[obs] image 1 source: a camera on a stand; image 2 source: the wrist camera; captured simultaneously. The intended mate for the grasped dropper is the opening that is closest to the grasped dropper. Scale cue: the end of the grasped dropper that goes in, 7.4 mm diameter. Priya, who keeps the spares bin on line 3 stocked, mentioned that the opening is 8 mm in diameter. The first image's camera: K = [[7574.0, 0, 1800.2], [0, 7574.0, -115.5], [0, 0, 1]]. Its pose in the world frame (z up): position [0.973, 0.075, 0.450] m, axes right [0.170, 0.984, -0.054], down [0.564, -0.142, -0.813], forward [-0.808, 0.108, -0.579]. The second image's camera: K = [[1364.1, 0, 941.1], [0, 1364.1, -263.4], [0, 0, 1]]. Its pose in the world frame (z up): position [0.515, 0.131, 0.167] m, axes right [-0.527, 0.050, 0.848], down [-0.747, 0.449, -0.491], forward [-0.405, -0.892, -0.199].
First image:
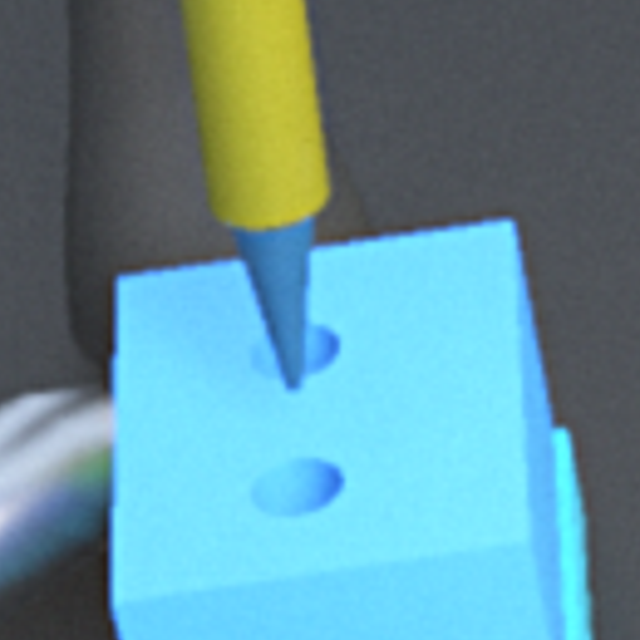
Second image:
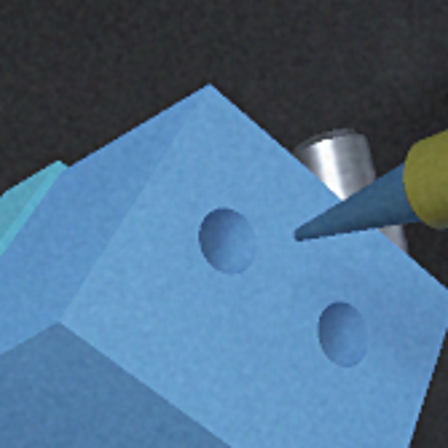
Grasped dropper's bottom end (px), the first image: (294,387)
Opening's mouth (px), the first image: (297,487)
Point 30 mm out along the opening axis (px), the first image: (237,213)
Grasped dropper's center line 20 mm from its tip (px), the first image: (267,188)
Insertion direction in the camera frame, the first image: [0.05, 0.81, 0.58]
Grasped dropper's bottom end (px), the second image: (297,235)
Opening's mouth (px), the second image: (228,240)
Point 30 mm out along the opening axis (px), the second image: (426,129)
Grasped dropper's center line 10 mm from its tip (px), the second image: (368,208)
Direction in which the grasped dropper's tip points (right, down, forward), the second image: [-0.90, 0.38, 0.20]
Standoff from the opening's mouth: 8.4 mm
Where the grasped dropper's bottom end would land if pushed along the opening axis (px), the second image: (244,264)
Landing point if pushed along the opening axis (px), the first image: (310,462)
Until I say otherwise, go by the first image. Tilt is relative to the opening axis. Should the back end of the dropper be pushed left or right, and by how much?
Left, 3.8°
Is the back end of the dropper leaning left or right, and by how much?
Right, 3.8°
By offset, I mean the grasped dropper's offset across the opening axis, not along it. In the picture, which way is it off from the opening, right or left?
right
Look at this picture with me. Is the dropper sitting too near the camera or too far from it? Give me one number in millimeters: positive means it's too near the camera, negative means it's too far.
-3.0 mm
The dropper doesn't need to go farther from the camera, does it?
No, it doesn't.
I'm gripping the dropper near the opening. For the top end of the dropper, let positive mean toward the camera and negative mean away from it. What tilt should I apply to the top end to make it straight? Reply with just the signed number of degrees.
6.2
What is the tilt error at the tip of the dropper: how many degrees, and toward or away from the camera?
6.2° toward the camera
